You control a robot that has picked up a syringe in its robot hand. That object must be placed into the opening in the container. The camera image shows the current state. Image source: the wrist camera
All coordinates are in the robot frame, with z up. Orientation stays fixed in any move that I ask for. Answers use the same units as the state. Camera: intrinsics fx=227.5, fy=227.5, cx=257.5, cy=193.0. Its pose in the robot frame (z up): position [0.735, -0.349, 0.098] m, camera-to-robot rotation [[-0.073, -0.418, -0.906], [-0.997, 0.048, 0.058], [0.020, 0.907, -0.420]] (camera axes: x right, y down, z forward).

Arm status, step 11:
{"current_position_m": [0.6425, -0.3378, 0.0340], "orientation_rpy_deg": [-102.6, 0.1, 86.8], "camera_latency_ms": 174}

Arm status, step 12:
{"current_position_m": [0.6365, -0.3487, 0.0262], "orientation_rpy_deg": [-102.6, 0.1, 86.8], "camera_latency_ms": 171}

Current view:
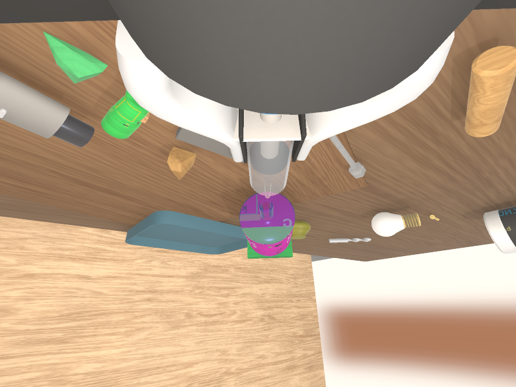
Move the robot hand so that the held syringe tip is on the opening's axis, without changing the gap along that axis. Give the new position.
[0.6365, -0.3468, 0.0255]
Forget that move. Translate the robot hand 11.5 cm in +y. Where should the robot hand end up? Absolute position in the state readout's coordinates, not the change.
[0.6365, -0.2337, 0.0262]
